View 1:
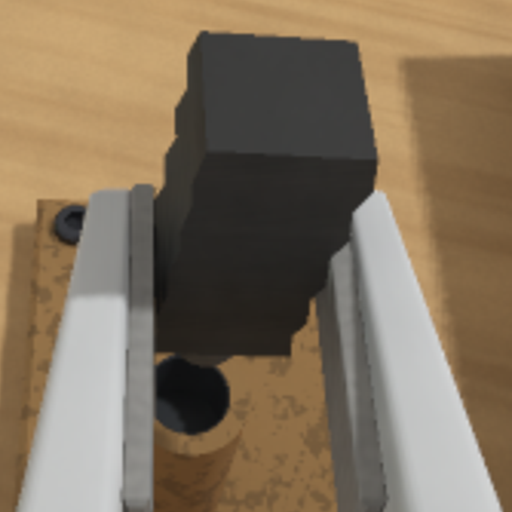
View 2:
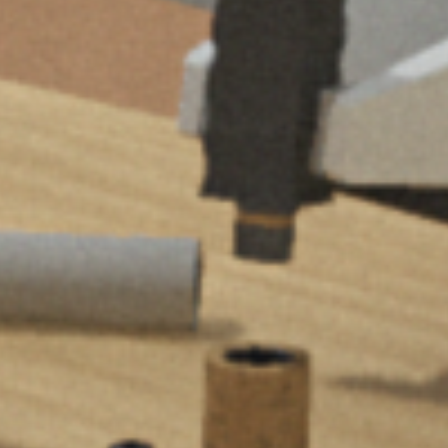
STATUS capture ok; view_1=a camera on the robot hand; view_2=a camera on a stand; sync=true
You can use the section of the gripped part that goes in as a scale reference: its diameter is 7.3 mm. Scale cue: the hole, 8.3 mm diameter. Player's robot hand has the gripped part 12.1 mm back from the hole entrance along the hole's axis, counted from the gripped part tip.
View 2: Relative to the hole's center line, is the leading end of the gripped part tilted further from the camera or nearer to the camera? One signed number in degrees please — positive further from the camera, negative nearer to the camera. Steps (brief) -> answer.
If it were straight, the gripped part would be seen about 75° from end-on
It's seen about 81° from end-on
Its top leans 81 - 75 = 6° further from the camera, so its leading end points nearer to the camera
Answer: -6

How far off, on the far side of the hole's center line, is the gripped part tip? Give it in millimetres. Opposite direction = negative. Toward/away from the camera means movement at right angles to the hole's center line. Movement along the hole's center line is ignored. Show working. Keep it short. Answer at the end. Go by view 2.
View 2: leading end at [262, 259], hole at [258, 356]
View 1: leading end at [204, 330], hole at [188, 392]
Let g be the gap along the axis, d the offset away from view 2's camera, and s the offset to the right in view 2
s ≈ 0.0 mm
In view 2 it looks 11.6 mm out along the axis: 0.96 g + 0.28 d = 11.6
In view 1 it looks 5.7 mm out along the axis: 0.48 g - 0.63 d - 0.6 s = 5.7
Solving: g = 12.0 mm, d = 0.1 mm
Answer: 0.1

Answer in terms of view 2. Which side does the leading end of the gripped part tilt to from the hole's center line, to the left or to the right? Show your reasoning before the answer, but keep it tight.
Leading end at [262, 259]
20 mm back along its center line: [274, 93]
If it were straight, that would be at [268, 95]
The difference has a component of 6.7 px to the right
At about 8.61 px/mm, that's 6.7 / 8.61 = 0.8 mm
Its top leans asin(0.8 / 20) = 2° that way, so its leading end points to the left
Answer: left
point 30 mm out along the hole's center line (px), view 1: [232, 213]
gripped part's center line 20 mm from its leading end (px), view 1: [241, 222]
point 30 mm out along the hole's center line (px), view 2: [267, 112]
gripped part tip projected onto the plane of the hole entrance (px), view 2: [258, 355]
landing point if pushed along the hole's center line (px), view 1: [188, 393]

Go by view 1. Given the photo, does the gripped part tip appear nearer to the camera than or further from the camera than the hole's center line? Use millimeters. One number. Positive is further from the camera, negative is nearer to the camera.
-0.1
